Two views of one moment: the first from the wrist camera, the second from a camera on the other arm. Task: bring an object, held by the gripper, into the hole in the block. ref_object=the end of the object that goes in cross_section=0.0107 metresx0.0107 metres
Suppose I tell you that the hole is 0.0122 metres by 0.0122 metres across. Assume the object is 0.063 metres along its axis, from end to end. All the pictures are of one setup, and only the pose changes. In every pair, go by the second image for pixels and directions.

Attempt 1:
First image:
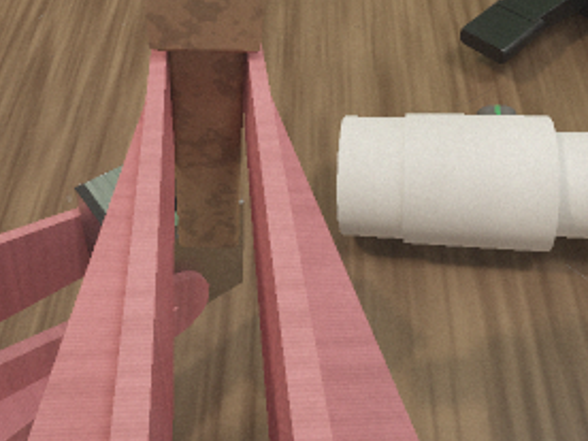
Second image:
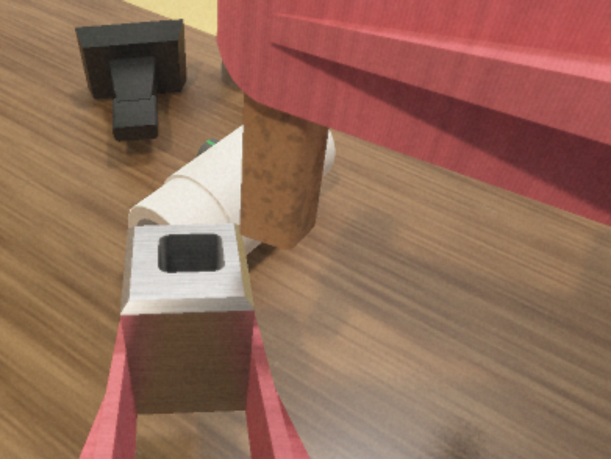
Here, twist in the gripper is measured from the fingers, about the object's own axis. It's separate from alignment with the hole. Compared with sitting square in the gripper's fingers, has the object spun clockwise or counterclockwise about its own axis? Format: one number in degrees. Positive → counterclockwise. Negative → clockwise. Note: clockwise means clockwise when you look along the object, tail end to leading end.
-3.6
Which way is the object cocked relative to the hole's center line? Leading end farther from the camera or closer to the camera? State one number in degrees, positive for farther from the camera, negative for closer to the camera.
-1.4
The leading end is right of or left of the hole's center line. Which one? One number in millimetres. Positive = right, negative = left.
15.6
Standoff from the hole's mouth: 4.9 mm

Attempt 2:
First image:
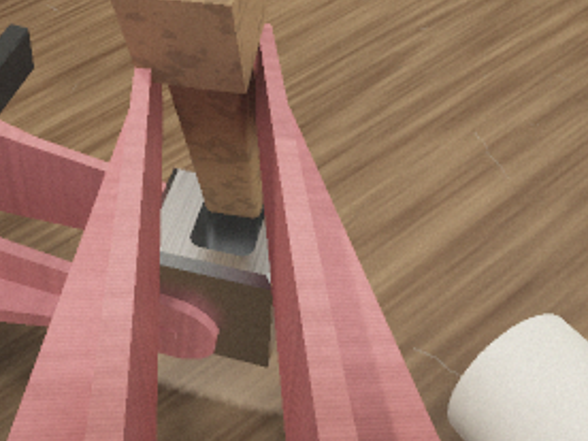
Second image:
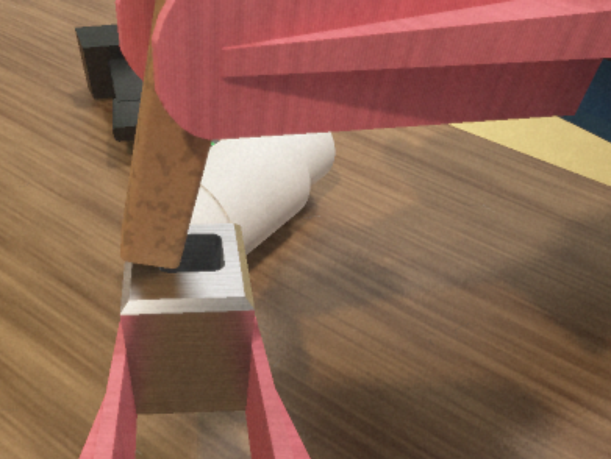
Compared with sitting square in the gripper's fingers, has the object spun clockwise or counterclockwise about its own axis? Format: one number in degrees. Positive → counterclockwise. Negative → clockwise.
-15.6
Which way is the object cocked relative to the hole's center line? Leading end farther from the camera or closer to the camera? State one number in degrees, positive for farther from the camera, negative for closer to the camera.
2.9
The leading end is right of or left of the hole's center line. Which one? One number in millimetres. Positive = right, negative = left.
-7.5
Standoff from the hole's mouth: 1.6 mm

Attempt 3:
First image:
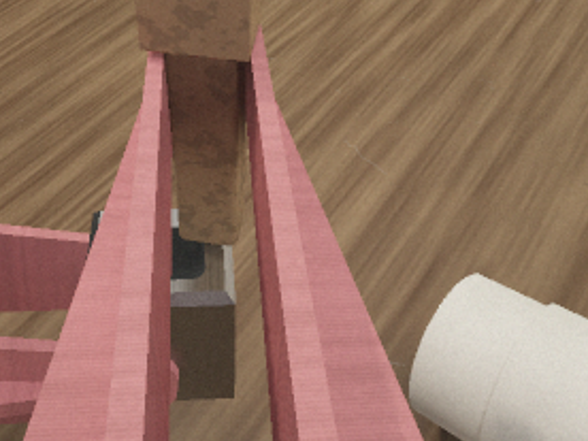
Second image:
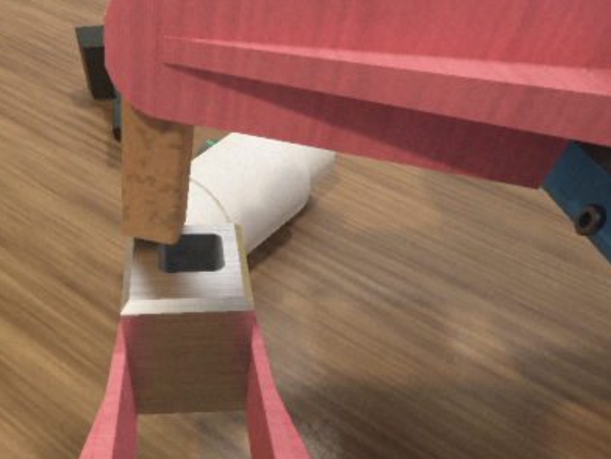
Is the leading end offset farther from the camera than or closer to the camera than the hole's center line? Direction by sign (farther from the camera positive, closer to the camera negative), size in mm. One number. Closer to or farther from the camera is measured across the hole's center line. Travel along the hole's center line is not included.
7.9
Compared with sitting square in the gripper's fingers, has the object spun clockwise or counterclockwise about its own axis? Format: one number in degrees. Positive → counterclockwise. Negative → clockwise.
-13.2
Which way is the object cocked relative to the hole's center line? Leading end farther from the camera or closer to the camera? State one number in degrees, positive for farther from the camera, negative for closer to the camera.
1.0
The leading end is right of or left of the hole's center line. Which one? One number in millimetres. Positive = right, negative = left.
-6.5
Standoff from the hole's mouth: 1.2 mm
